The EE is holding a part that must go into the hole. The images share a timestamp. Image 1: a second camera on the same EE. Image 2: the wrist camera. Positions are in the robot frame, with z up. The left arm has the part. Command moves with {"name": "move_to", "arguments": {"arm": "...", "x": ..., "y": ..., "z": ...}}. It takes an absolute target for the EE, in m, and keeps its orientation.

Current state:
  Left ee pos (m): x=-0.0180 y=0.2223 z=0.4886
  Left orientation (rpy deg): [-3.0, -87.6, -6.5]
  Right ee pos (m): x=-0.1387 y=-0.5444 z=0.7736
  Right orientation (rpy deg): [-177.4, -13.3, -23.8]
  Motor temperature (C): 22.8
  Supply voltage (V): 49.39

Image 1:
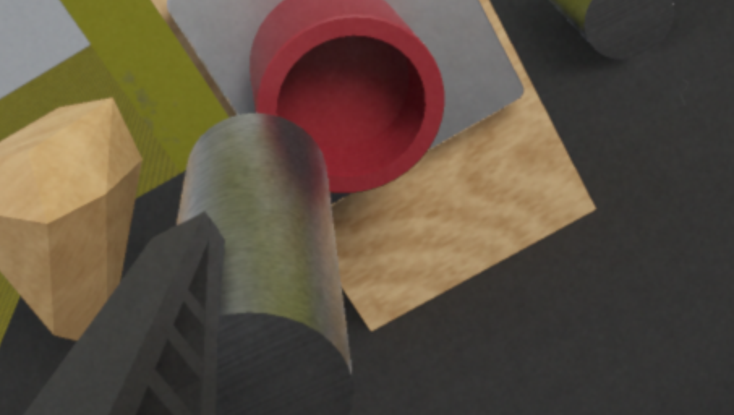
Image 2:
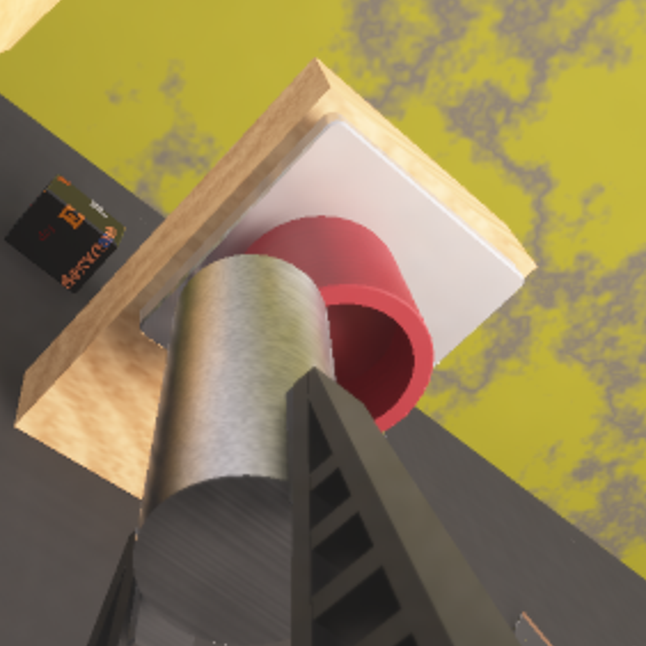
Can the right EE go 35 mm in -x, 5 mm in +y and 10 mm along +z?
{"name": "move_to", "arguments": {"arm": "right", "x": -0.1737, "y": -0.5394, "z": 0.7836}}
